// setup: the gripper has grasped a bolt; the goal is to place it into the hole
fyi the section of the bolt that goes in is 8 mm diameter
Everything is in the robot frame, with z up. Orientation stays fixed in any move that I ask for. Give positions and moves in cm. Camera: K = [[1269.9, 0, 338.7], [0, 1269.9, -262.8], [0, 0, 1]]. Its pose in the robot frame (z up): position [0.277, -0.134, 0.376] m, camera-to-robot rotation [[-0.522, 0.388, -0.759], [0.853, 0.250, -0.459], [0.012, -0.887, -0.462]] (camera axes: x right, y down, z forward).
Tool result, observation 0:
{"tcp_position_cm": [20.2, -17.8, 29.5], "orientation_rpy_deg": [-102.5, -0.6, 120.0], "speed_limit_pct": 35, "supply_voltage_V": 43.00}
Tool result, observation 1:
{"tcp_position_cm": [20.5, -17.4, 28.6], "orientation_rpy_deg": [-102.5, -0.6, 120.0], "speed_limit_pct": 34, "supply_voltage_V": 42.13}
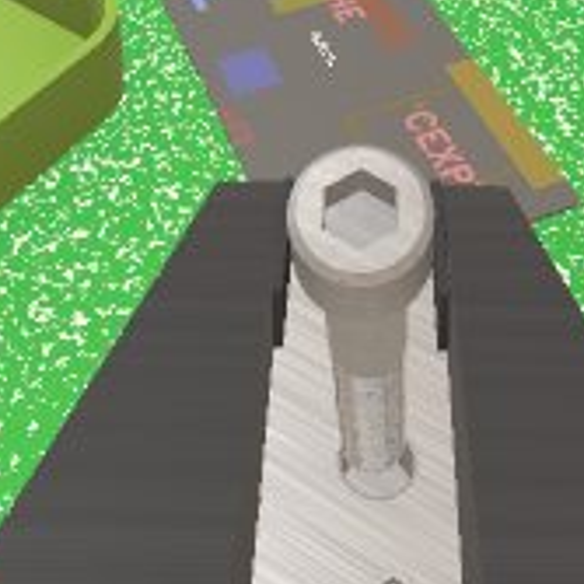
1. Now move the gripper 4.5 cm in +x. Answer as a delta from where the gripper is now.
[4.5, 0.0, 0.0]
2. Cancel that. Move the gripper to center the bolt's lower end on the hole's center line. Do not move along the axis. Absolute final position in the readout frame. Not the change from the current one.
[20.4, -17.4, 28.6]
